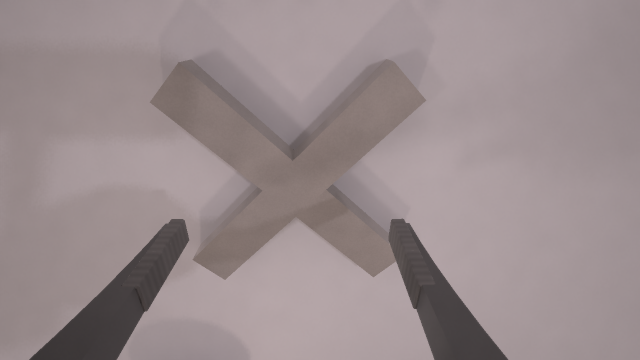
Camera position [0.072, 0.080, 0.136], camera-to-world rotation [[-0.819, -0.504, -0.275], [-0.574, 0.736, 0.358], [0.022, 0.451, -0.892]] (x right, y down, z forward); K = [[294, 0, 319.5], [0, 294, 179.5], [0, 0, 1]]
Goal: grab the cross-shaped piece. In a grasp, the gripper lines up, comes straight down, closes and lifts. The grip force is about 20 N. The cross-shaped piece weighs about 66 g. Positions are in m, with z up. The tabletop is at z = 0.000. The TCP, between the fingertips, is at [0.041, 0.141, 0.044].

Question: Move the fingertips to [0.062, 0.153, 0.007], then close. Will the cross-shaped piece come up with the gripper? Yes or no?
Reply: No

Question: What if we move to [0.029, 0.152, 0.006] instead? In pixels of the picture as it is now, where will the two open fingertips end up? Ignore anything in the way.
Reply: [228, 210] and [375, 210]

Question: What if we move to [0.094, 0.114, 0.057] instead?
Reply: [21, 96] and [317, 99]

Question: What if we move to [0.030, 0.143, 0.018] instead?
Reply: [228, 211] and [390, 211]

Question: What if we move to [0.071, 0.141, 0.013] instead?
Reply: [151, 157] and [324, 158]
